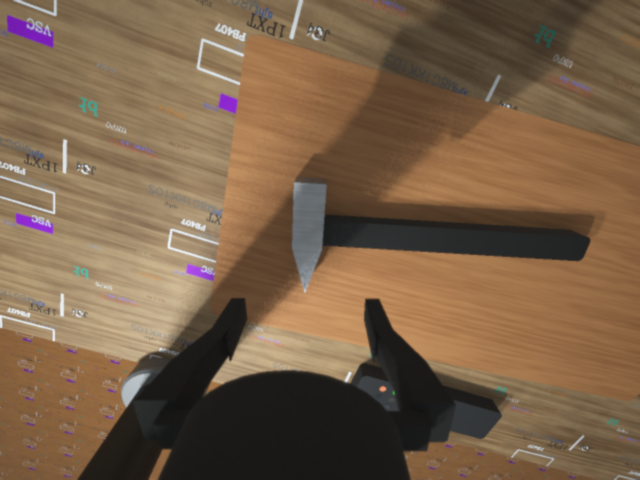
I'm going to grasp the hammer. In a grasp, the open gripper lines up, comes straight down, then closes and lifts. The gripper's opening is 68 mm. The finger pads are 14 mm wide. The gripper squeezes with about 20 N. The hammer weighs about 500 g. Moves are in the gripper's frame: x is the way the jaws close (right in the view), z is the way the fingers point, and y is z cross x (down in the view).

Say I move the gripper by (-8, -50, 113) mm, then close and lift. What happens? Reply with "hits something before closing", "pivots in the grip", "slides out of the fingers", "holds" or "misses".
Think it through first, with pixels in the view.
Open fingertips: (263, 184) and (341, 184)
Their height above the table: 6 mm
Way in: clear.
The fingers overlap it by 20 mm from their tips.
Width at the pads: 26 mm
Once gripped, the pads press on it head-on.
Weight: about 500 g
Center of mass: (327, 227), 42 mm horizontally from the middle of where it's gripped
The pads can hold that.
Answer: holds

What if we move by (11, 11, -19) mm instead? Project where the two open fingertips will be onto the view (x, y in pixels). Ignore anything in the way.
(260, 347) and (388, 347)

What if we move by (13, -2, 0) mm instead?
(268, 305) and (386, 306)

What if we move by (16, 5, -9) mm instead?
(272, 325) and (395, 326)

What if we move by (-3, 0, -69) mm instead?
(191, 420) and (380, 421)

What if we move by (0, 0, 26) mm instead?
(255, 285) and (358, 285)

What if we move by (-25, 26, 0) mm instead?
(209, 344) and (320, 344)

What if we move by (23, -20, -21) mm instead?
(280, 299) and (420, 300)
